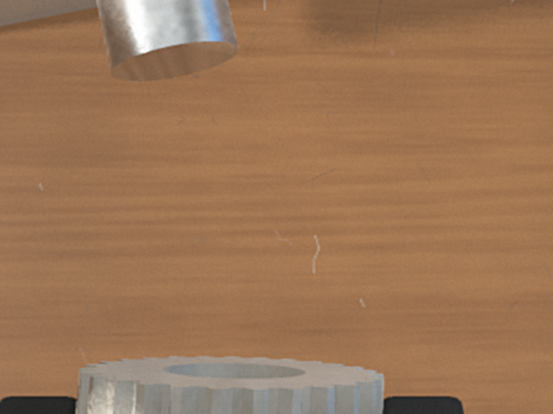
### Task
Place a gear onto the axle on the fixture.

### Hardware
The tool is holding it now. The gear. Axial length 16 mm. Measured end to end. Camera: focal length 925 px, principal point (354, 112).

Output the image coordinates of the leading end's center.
(234, 370)
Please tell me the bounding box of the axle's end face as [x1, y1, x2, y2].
[111, 41, 238, 81]
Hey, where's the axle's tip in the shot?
(175, 62)
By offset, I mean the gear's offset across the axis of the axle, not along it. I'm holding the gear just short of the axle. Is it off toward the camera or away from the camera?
It's off toward the camera.
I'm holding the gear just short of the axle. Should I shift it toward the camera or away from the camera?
I should shift it away from the camera.
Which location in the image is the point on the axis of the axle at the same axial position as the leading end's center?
(241, 365)
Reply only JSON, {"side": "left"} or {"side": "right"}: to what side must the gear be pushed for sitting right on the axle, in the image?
{"side": "right"}
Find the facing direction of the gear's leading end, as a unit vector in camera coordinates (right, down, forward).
[0.03, -0.98, 0.17]
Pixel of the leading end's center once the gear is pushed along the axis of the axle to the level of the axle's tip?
(167, 54)
